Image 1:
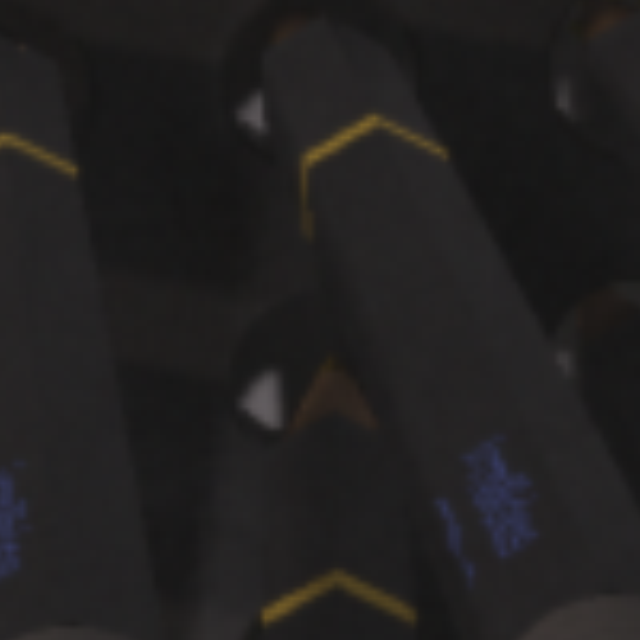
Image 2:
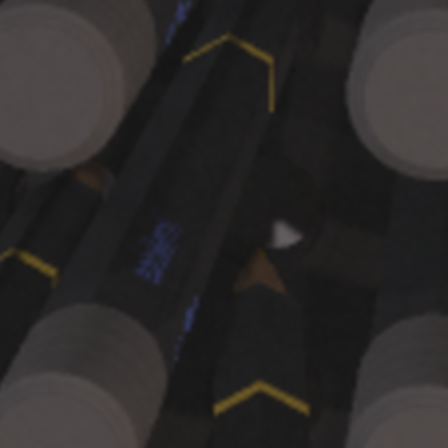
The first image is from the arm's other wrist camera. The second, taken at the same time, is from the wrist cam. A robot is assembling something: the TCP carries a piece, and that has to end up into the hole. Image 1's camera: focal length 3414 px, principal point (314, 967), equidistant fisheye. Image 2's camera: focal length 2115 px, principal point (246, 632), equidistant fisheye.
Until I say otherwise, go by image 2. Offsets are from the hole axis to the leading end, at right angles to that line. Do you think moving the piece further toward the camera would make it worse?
No
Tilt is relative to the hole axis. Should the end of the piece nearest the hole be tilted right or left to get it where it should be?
right
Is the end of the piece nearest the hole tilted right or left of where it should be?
left
